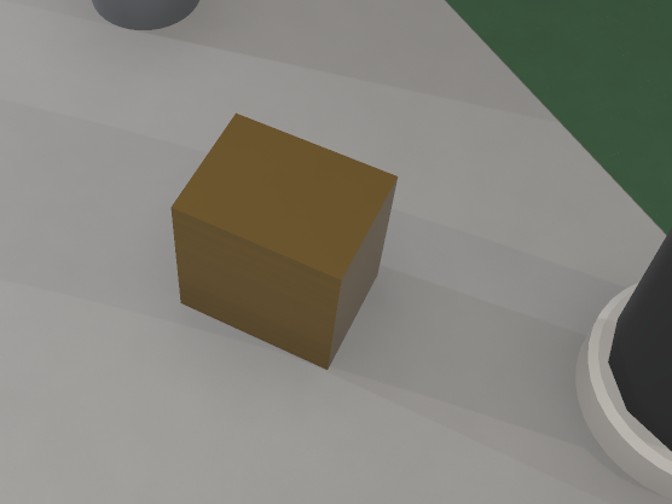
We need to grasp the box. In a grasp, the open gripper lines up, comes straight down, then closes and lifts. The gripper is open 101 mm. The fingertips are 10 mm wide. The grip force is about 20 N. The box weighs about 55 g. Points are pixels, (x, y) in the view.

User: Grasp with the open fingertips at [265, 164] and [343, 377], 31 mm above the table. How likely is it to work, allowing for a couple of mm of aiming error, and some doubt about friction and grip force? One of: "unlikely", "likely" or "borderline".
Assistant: likely
